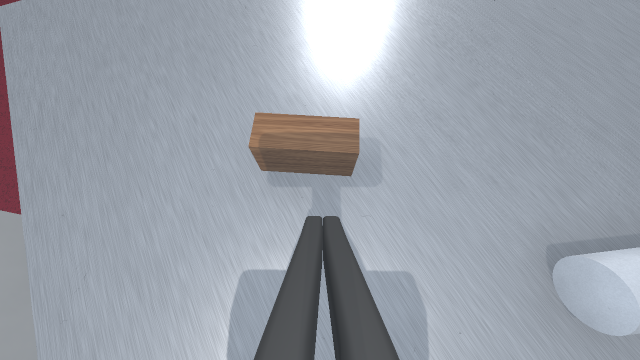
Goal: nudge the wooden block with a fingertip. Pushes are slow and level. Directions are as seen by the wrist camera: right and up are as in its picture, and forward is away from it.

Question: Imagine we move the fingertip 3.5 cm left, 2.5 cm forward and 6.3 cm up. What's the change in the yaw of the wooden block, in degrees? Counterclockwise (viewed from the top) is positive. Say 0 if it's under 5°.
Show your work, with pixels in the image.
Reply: The push goes from (322, 229) to (272, 132).
In the image, it goes mostly up.
The center of mass is at (306, 146).
The push's line passes left of the center of mass.
Pushing up, left of the center of mass, turns it clockwise.
Answer: -35

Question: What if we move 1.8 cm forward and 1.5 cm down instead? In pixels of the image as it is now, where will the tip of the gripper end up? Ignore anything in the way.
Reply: (322, 246)
